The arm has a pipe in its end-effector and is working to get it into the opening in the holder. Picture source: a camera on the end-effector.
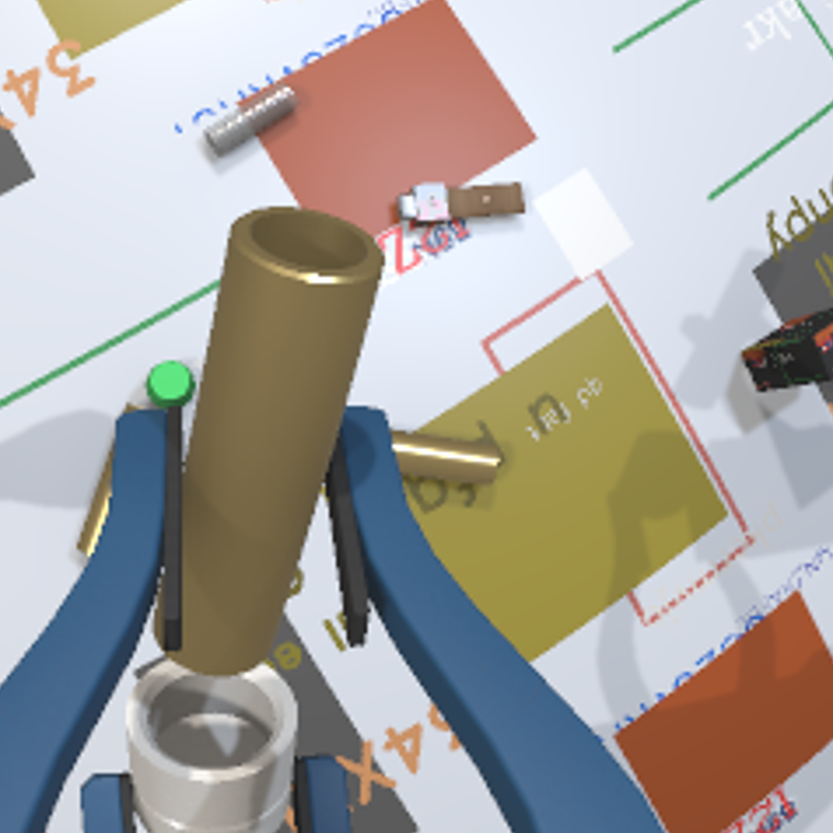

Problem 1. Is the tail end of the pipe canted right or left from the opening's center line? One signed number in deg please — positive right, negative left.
10
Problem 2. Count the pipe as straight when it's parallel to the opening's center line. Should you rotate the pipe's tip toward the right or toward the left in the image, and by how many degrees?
Toward the right, 10°
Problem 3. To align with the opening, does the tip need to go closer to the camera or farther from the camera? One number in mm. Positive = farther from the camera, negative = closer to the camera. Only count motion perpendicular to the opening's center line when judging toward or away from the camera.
0
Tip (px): [213, 630]
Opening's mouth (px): [211, 713]
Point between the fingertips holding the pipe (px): [250, 422]
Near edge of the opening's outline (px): [211, 763]
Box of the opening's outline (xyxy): [147, 665, 275, 763]
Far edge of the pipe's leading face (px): [213, 587]
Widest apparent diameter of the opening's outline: 129 px
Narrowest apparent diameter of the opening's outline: 97 px
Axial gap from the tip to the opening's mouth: 19 mm
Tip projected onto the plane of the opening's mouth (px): [213, 715]
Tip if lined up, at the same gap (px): [211, 627]
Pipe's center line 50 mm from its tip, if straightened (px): [212, 308]
